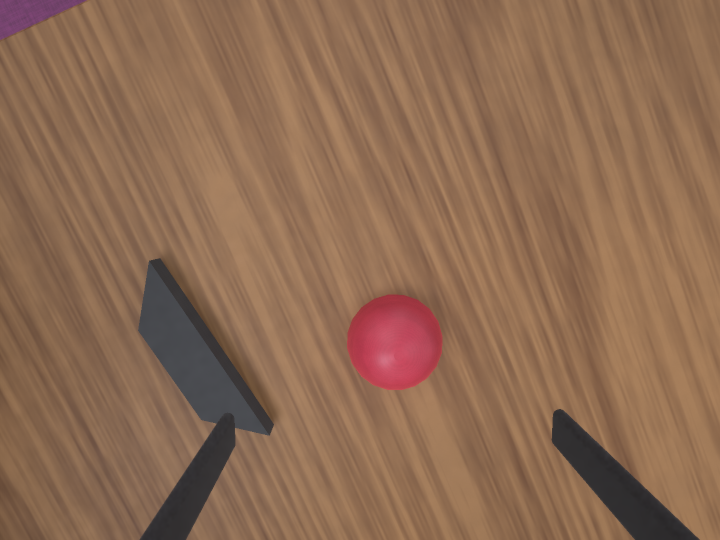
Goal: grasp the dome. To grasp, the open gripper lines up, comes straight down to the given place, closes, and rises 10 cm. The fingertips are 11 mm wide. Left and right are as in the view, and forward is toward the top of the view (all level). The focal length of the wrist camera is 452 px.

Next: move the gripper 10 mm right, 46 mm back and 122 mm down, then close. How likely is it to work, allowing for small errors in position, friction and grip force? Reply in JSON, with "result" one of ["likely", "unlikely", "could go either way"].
{"result": "unlikely"}

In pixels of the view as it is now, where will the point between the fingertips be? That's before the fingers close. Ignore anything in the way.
(393, 404)

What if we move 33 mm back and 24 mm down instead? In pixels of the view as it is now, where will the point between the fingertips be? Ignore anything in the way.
(387, 486)

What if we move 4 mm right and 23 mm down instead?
(401, 396)

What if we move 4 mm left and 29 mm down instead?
(375, 389)

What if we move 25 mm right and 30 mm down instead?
(458, 388)

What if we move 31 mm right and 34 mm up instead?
(555, 503)

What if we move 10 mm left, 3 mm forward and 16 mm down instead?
(359, 397)

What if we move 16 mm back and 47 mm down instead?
(383, 411)
